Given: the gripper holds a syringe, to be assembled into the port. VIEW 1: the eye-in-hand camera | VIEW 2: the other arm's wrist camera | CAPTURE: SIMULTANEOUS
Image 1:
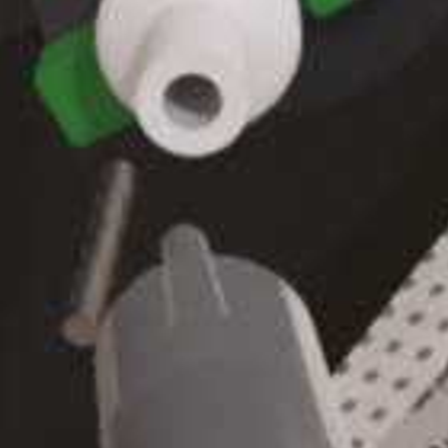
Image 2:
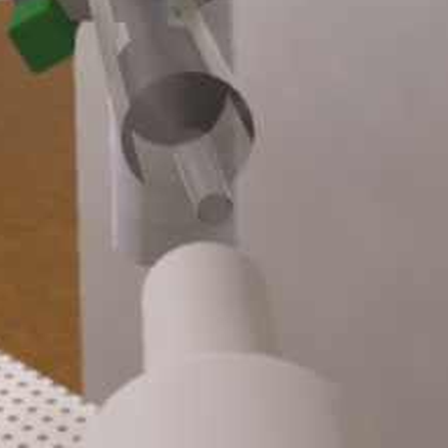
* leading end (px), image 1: (184, 246)
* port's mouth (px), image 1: (192, 102)
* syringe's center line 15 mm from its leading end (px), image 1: (202, 340)
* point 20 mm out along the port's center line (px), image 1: (184, 187)
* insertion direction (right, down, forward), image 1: [0.03, -0.26, 0.96]
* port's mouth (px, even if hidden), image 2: (204, 297)
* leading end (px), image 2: (214, 209)
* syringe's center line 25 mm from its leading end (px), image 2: (177, 108)
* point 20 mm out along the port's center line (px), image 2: (189, 165)
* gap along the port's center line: 19.4 mm
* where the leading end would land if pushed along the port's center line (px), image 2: (235, 345)
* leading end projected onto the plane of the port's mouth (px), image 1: (191, 156)

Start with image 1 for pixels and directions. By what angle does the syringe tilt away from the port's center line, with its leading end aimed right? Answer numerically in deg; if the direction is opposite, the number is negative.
-7

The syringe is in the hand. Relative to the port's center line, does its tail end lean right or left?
right

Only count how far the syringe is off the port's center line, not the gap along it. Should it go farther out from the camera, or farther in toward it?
Farther in toward the camera, 4.9 mm.

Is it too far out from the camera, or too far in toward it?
Too far out from the camera, 4.9 mm.

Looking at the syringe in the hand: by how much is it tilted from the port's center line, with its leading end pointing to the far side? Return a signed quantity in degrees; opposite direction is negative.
-1
